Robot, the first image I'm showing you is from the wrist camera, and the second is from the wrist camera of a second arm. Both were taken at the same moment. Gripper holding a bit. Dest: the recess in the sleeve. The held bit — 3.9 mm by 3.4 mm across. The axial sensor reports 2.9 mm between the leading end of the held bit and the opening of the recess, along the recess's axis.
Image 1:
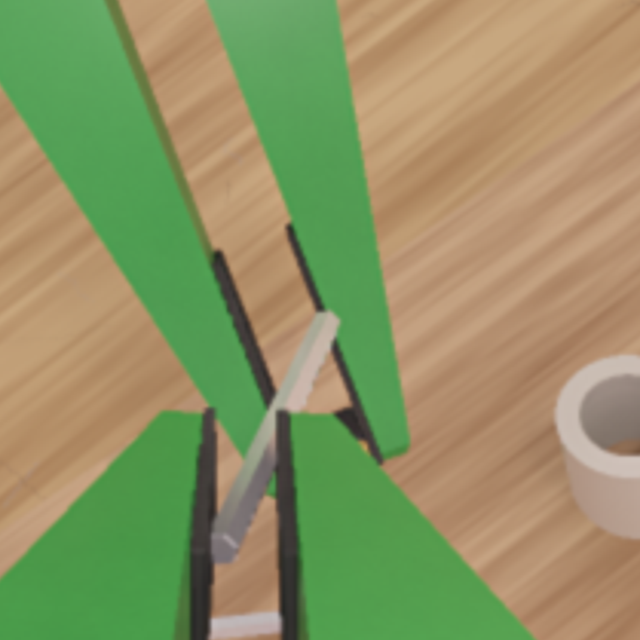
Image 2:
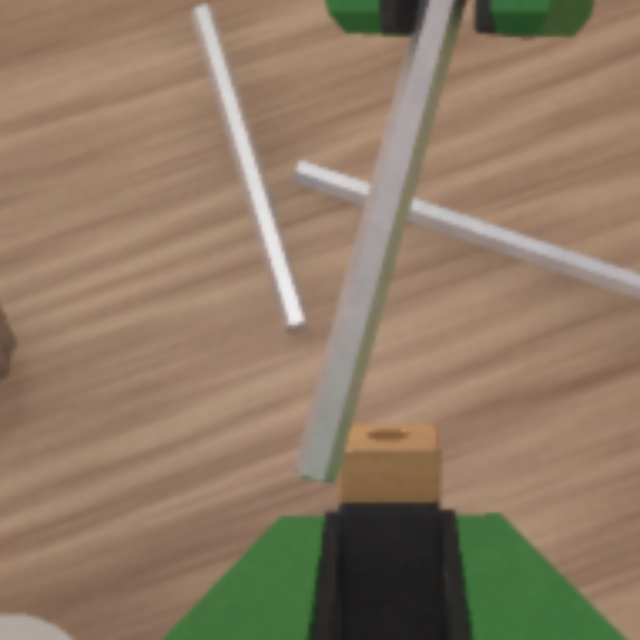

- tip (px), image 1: [326, 322]
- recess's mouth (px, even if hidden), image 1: [345, 495]
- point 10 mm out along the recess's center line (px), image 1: [352, 522]
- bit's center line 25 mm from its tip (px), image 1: [290, 399]
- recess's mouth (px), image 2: [388, 434]
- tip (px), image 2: [314, 476]
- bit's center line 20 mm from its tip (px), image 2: [373, 258]
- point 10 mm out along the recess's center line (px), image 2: [385, 339]
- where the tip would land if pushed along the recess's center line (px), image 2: [315, 508]
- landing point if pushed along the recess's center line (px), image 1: [324, 317]
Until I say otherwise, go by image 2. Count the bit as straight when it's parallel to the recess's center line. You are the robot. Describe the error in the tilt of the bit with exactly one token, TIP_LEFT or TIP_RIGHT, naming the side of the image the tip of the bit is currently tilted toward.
TIP_LEFT
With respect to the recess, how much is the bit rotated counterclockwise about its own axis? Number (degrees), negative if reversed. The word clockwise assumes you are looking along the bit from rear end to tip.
-6
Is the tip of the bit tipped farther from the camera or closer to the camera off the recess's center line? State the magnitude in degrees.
3° closer
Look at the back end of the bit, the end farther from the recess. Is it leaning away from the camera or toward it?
Away
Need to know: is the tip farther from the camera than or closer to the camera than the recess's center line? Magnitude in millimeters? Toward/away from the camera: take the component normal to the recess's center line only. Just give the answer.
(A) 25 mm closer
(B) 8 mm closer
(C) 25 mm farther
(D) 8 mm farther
A
